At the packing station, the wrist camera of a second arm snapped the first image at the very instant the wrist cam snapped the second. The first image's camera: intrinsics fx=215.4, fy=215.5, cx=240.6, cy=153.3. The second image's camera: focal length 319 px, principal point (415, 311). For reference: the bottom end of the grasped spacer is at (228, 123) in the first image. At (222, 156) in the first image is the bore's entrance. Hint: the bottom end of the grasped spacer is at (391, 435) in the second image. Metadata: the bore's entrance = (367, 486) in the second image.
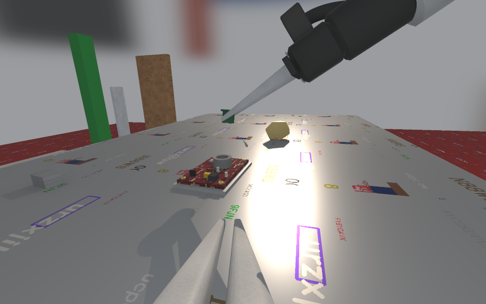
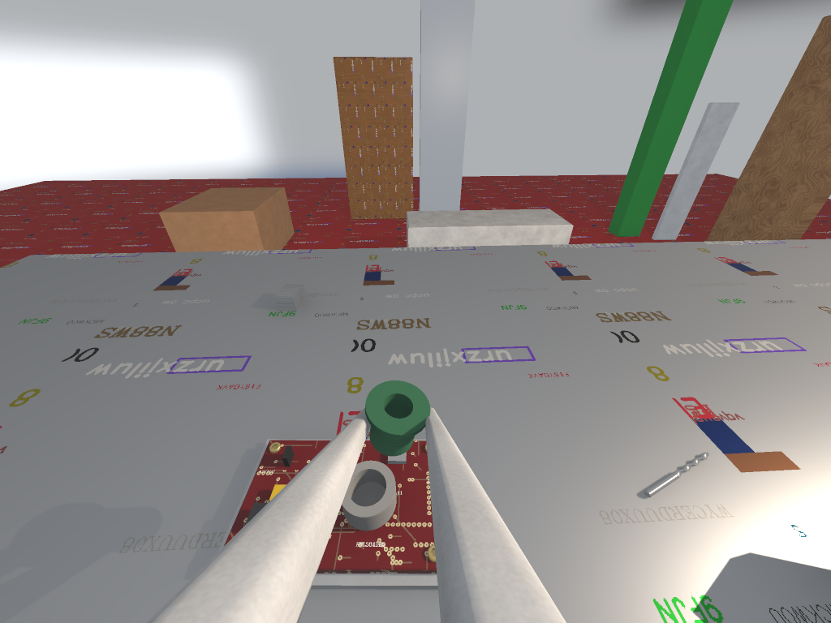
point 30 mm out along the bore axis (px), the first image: (221, 135)
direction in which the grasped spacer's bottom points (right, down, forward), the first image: [-0.08, 0.99, 0.14]
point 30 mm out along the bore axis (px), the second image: (361, 448)
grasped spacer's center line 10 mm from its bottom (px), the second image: (395, 418)
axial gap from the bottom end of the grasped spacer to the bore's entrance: 45 mm
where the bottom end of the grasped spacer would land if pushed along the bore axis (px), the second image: (395, 497)
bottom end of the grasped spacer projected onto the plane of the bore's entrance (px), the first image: (229, 154)
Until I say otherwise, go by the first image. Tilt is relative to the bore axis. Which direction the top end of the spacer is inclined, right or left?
It is inclined to the right.
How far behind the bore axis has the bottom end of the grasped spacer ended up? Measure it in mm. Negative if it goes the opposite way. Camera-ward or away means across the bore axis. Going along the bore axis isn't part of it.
10
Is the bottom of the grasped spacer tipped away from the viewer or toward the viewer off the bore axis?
toward
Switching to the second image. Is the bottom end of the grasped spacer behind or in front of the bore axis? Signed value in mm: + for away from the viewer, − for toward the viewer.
-7
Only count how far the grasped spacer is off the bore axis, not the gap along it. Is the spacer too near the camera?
Yes
